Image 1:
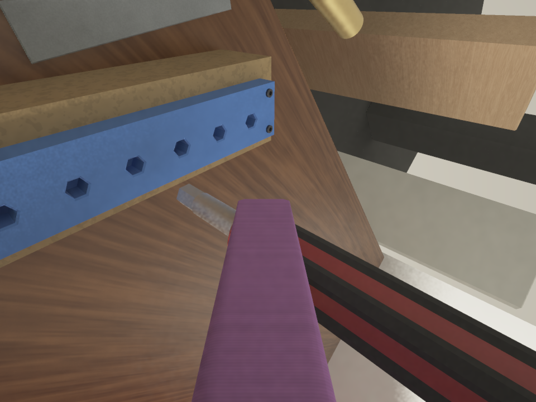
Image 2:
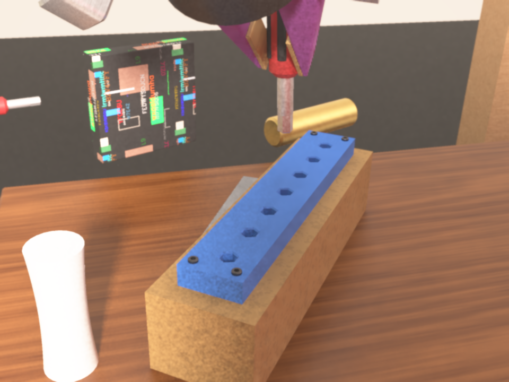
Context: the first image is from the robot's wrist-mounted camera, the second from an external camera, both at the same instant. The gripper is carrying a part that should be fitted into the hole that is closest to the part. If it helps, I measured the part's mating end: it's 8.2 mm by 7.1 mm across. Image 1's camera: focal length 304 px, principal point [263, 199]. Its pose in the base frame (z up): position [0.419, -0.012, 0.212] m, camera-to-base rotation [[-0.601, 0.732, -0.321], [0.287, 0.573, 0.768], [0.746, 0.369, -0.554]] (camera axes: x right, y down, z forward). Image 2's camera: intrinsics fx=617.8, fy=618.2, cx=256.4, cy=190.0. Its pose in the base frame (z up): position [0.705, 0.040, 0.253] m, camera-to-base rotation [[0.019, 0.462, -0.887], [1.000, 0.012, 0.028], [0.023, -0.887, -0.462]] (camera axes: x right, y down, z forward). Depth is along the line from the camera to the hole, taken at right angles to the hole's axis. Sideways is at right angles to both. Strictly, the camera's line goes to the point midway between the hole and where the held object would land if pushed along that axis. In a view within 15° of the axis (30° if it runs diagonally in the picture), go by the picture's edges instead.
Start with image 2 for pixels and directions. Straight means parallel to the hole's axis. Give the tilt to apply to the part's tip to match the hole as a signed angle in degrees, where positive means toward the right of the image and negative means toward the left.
-2.5°

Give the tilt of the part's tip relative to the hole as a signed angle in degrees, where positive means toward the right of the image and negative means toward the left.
+2.5°

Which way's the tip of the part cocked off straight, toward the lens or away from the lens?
Away

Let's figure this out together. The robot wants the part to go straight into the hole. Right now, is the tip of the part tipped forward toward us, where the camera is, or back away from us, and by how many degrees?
Back away from us, 1.8 degrees.

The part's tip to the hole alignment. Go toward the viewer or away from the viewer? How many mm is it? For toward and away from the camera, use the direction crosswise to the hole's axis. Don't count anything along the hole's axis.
toward, 0.2 mm

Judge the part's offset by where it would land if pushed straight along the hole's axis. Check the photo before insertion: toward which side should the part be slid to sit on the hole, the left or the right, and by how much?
The right, 1.6 mm
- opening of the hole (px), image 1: [135, 166]
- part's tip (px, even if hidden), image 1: [185, 193]
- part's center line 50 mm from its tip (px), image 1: [291, 259]
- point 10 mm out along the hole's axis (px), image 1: [148, 173]
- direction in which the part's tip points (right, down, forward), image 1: [-0.72, -0.36, 0.60]
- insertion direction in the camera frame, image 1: [-0.75, -0.37, 0.55]
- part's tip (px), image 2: [285, 130]
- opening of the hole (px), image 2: [285, 191]
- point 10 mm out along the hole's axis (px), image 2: [286, 175]
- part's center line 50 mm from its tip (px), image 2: [285, 37]
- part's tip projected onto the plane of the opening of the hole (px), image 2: [282, 191]
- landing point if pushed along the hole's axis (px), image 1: [134, 163]
